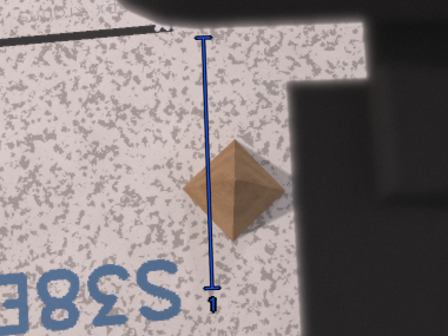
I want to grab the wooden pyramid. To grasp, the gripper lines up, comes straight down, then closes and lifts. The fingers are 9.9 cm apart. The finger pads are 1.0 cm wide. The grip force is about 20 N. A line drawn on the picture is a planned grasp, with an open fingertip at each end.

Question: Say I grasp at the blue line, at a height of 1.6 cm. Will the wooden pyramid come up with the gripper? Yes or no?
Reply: No
